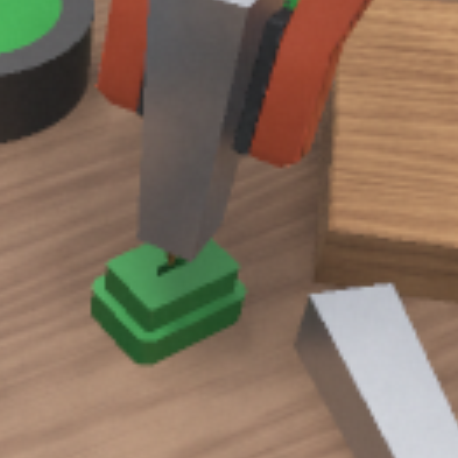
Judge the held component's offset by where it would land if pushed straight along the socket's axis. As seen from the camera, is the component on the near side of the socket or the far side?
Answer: near
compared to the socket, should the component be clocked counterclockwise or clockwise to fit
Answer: clockwise
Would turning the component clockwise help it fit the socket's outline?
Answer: Yes.
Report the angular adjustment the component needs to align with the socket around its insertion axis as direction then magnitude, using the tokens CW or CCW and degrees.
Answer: CW 25
